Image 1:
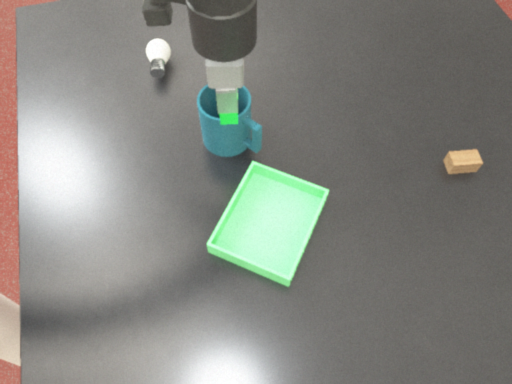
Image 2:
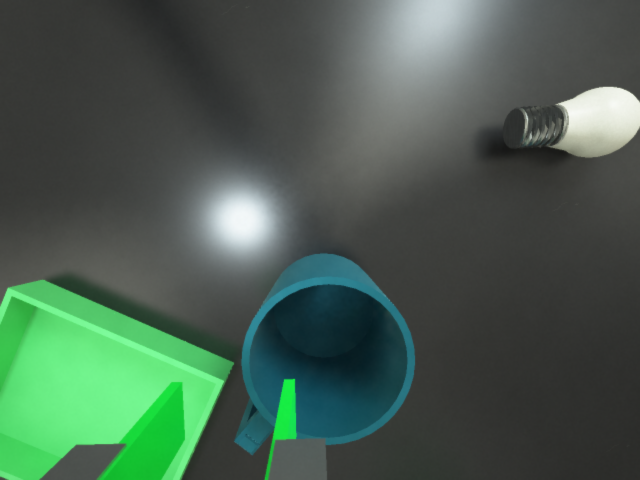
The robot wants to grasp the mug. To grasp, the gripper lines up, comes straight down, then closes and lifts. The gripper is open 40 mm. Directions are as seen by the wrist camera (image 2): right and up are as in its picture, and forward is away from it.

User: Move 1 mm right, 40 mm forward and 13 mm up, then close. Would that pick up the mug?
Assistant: Yes.
